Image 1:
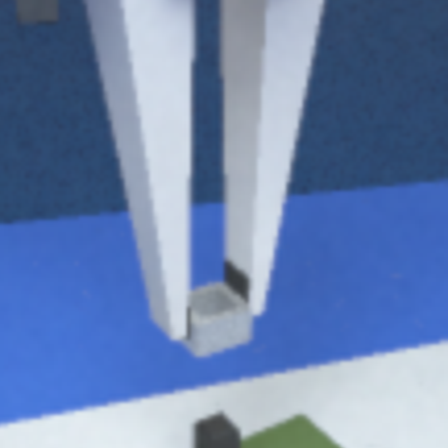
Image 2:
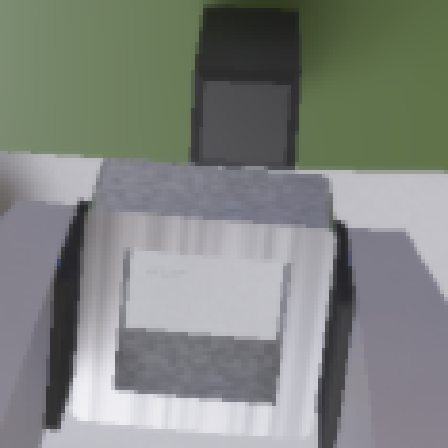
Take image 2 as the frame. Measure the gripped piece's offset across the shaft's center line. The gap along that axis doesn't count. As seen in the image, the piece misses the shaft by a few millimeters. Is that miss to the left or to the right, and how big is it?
To the left, 2.6 mm
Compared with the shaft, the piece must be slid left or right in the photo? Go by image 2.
Right
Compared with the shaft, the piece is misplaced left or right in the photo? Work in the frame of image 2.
Left
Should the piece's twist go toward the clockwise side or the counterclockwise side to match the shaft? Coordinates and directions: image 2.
counterclockwise
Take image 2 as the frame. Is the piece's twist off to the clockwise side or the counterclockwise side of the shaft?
clockwise
